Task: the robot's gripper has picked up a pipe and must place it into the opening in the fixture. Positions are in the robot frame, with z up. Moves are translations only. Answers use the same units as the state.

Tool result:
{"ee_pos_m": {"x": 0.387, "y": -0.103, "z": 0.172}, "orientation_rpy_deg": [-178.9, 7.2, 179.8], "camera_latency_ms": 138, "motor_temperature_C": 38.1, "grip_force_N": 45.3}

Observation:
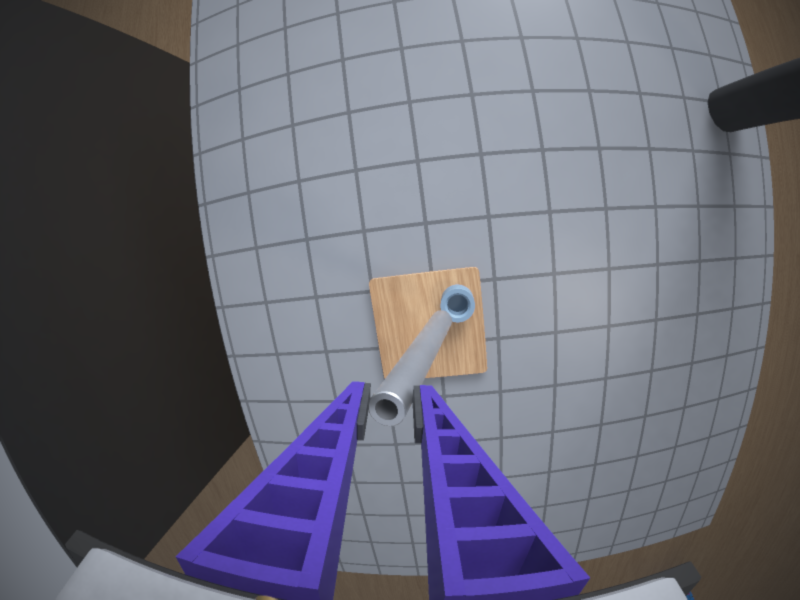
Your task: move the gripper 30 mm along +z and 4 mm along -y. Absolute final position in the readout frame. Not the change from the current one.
{"x": 0.387, "y": -0.107, "z": 0.202}
